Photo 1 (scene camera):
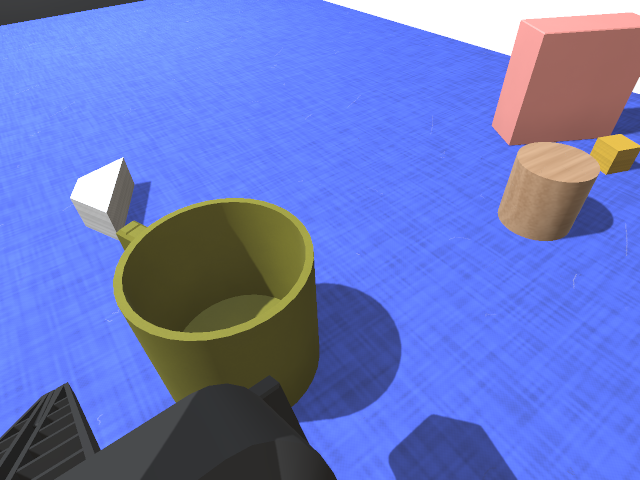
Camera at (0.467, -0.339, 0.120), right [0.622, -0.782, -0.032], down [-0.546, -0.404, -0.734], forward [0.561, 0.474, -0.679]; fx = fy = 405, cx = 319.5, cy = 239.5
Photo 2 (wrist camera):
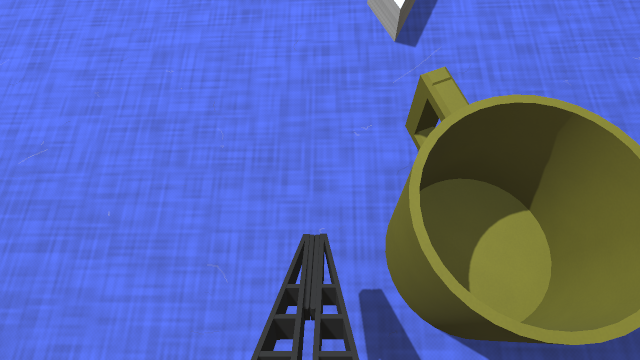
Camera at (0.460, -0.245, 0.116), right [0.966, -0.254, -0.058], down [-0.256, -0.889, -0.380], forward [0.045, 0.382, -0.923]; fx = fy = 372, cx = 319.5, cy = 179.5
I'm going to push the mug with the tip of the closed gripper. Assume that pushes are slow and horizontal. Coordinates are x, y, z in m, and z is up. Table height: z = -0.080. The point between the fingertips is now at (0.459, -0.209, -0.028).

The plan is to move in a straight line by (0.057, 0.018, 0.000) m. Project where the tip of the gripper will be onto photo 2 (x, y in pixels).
(436, 163)

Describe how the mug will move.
It slides, and turns clockwise by about 10° (seen from above).
